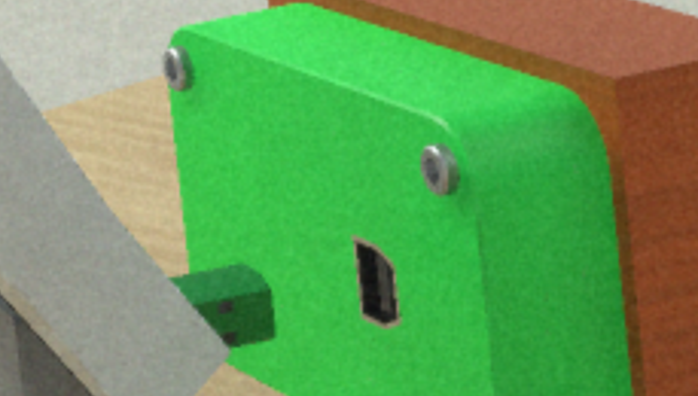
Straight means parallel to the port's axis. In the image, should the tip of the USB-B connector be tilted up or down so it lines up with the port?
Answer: up
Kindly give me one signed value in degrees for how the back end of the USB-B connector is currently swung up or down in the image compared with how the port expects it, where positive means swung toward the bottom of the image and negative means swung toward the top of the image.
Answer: -2°
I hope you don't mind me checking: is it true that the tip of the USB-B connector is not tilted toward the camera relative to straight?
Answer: No
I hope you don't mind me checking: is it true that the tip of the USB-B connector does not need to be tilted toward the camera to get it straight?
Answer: Yes
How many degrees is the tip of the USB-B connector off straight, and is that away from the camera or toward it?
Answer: 5°, toward the camera
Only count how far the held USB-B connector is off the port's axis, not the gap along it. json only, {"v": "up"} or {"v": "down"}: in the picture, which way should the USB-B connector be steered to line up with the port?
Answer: {"v": "down"}
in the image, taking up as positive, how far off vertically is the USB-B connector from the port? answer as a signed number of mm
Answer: +1 mm
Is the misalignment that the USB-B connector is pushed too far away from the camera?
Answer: Yes
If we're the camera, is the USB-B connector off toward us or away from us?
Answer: away from us
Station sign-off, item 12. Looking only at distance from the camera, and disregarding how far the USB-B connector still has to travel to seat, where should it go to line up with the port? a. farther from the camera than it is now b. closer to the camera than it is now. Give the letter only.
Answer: b
